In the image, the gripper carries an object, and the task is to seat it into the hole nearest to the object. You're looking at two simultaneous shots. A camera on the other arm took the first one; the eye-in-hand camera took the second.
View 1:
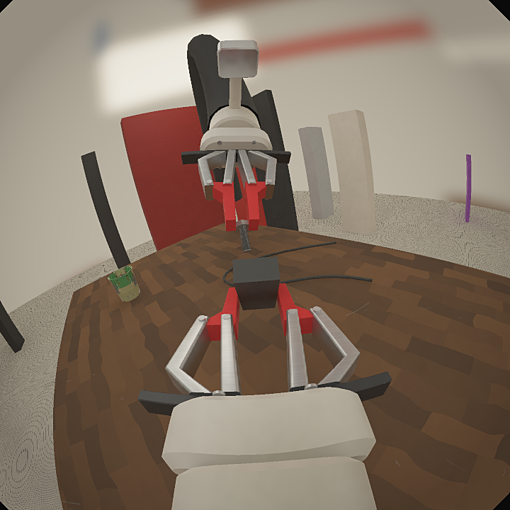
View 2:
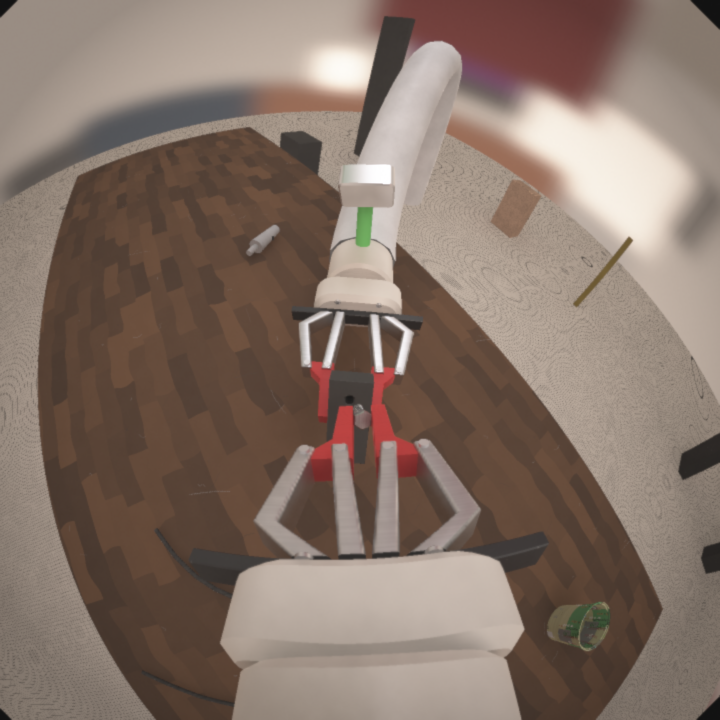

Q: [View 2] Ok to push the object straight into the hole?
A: Not yet. Swing the object's tail end 7° to the left and 13° away from the viewer, pivoting on its leading end. Shift the object 6 mm to the left and 1 mm away from the viewer. Then guide it straight in.
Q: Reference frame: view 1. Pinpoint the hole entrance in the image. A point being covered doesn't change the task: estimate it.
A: [256, 267]
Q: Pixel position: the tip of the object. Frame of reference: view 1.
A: [247, 251]
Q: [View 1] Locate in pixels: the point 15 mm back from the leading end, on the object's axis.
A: [243, 232]
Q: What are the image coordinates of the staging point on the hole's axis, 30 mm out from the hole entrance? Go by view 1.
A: [253, 231]
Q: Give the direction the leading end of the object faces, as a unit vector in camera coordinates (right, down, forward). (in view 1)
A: [0.18, 0.94, -0.28]
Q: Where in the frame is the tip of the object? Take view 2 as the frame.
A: [357, 408]
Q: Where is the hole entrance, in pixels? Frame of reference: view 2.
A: [349, 400]
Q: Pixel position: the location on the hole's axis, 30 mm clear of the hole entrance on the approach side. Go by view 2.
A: [347, 424]
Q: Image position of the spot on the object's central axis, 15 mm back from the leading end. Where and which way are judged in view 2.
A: [361, 416]
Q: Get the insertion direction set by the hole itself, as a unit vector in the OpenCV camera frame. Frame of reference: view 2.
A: [0.03, -0.34, 0.94]
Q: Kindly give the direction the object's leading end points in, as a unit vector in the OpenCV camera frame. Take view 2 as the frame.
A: [-0.10, -0.13, 0.99]
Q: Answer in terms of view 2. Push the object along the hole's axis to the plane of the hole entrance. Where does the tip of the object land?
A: [358, 399]
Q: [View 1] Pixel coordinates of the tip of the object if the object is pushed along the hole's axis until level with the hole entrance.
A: [248, 267]
